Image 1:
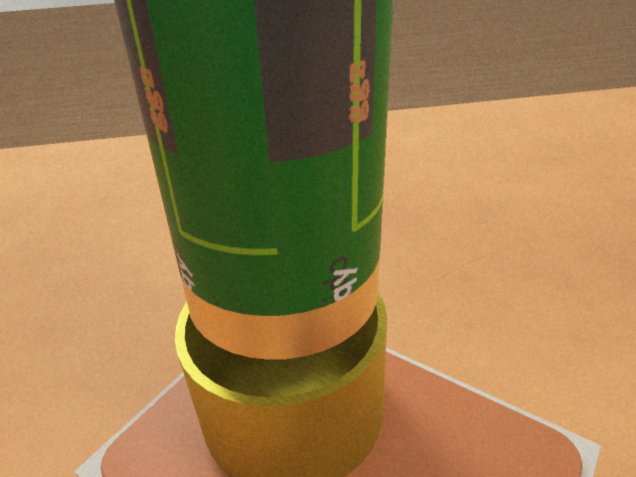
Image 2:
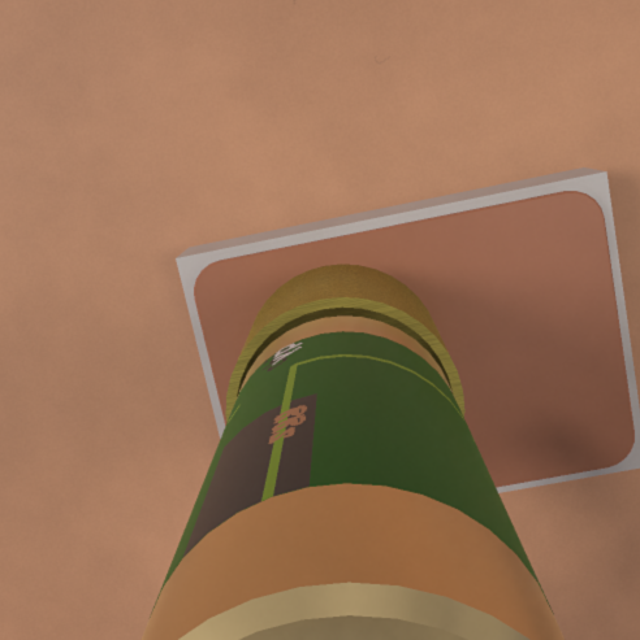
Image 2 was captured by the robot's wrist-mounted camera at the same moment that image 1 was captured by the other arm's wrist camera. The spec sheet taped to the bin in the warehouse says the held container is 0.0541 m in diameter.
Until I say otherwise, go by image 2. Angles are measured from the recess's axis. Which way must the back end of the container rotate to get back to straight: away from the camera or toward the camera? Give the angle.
Away from the camera, 2°
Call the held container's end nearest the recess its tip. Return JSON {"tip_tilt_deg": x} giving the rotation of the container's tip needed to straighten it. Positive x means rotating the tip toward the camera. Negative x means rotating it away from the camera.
{"tip_tilt_deg": 2}
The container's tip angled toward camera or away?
away
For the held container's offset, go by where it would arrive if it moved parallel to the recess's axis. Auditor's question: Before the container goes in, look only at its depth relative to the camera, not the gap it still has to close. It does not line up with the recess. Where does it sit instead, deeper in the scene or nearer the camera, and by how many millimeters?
Nearer the camera, 2 mm
